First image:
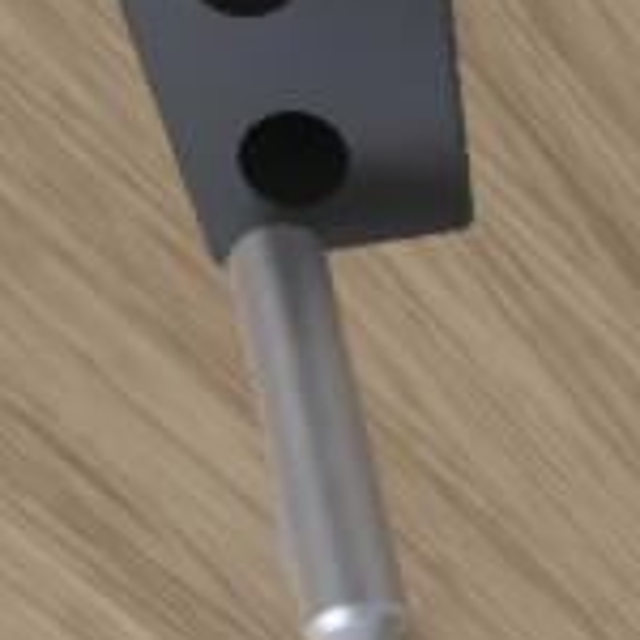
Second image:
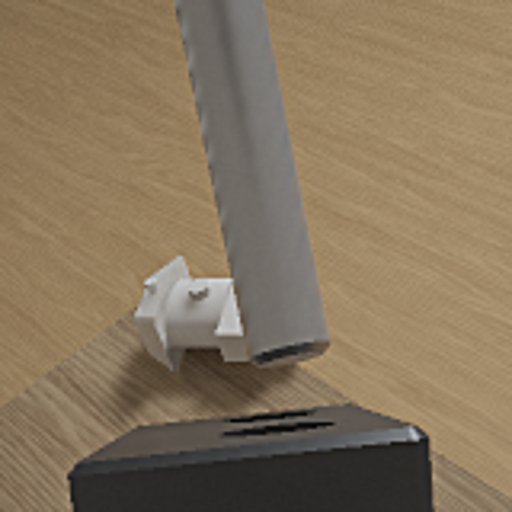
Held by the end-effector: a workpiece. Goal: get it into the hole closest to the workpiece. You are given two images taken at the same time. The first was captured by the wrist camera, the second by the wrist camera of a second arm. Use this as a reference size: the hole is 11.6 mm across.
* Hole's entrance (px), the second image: (269, 417)
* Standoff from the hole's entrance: 6 mm
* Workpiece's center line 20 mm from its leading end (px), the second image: (258, 197)
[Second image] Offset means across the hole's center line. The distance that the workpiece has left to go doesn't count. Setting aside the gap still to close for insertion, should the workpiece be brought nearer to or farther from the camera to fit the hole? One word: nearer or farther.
nearer
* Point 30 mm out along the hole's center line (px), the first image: (313, 387)
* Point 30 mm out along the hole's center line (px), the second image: (242, 150)
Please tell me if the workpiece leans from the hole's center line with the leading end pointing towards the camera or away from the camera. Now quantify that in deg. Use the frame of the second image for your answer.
7 degrees towards
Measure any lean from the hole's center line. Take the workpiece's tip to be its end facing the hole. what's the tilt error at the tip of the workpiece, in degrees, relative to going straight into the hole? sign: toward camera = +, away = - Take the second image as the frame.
+7°
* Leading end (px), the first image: (276, 253)
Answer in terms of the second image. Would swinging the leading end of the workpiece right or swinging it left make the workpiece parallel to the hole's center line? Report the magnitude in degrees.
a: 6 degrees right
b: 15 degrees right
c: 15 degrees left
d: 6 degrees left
d
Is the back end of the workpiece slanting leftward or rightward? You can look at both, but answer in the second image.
It slants leftward.
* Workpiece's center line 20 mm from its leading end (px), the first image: (311, 413)
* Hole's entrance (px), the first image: (294, 160)
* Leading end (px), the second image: (291, 360)
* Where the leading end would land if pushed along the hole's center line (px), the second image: (296, 411)
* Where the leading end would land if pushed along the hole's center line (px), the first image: (272, 209)
